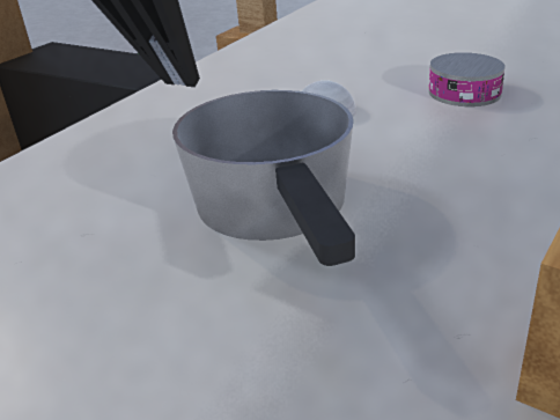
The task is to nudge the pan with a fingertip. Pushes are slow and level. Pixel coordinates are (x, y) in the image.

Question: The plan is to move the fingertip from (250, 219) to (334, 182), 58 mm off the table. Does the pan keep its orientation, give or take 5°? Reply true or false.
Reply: false
